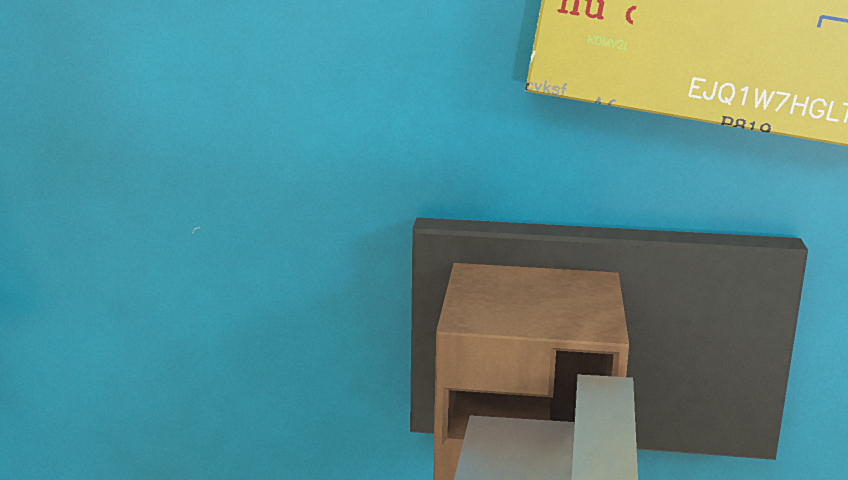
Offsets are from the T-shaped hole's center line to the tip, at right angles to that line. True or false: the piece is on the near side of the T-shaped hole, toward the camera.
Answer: False

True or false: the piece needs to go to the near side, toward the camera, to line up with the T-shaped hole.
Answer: True

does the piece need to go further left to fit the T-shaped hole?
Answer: yes

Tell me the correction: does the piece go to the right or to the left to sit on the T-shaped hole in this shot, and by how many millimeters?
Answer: To the left, 4.3 millimeters

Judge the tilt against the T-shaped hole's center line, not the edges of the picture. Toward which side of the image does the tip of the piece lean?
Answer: Right

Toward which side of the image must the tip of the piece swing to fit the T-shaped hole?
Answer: Left

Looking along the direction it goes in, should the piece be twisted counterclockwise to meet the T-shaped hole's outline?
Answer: No.

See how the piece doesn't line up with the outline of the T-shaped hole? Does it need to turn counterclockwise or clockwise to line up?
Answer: clockwise

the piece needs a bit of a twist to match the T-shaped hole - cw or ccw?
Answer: cw
